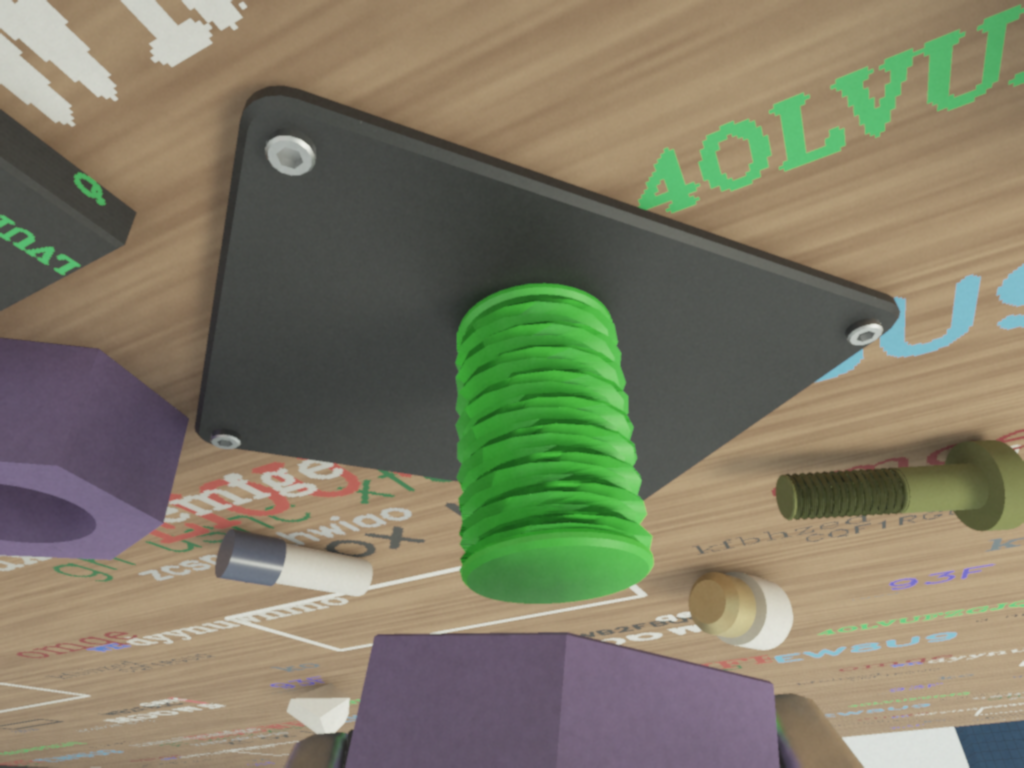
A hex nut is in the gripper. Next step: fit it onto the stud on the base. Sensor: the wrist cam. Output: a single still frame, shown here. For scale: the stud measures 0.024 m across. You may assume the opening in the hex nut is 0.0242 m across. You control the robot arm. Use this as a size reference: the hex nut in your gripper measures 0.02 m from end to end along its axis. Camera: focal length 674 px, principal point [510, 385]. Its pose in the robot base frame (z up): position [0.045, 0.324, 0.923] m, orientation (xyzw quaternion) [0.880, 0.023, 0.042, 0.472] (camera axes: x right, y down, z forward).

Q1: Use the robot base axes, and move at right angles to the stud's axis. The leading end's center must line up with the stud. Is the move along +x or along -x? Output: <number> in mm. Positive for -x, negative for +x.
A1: 0.0
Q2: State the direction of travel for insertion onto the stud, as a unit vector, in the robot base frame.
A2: [0.00, 0.00, -1.00]
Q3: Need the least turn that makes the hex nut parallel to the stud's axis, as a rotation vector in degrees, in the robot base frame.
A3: [-3, 10, 0]
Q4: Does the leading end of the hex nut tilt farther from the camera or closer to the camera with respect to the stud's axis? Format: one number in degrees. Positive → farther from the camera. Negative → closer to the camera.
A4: -1
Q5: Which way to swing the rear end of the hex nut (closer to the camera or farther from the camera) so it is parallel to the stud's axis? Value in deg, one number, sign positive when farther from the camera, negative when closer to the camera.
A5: -1
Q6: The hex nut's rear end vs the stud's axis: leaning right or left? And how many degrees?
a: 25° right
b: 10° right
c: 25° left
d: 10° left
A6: d
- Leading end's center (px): [566, 675]
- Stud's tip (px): [557, 578]
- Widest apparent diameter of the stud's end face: 183 px
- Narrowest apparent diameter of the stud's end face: 57 px
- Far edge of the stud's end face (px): [559, 603]
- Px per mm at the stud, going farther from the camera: 2.6
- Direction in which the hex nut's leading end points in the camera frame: [0.12, -0.85, 0.52]
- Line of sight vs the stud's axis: 73°
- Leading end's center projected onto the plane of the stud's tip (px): [557, 577]
